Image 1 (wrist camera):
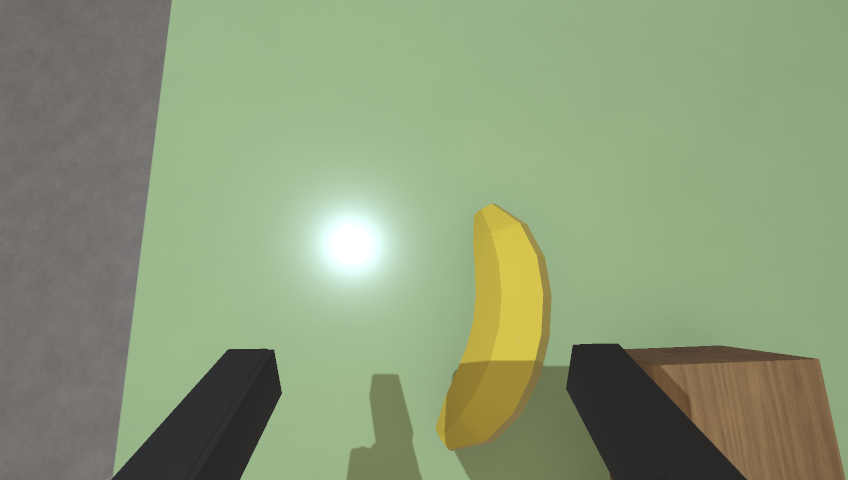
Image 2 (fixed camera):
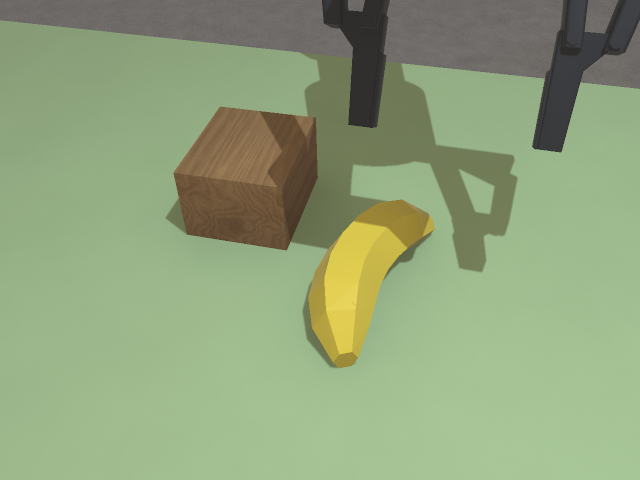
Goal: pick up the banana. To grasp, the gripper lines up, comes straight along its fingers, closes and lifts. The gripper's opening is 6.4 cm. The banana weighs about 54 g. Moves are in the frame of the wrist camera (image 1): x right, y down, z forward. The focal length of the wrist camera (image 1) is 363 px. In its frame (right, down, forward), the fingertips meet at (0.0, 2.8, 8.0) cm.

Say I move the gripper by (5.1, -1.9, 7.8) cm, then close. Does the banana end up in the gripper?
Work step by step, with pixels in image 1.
Open fingertips: (466, 262) and (613, 260)
Their height above the table: 1.5 cm
Way in: clear.
The fingers overlap it by 1.9 cm from their tips.
Width at the pads: 3.2 cm
Once gripped, the pads press on it about 10° from head-on.
Weight: about 54 g
Center of mass: (501, 325)
The pads can hold that.
Answer: Yes

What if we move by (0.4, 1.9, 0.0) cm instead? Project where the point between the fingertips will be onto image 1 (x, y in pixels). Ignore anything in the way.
(443, 453)
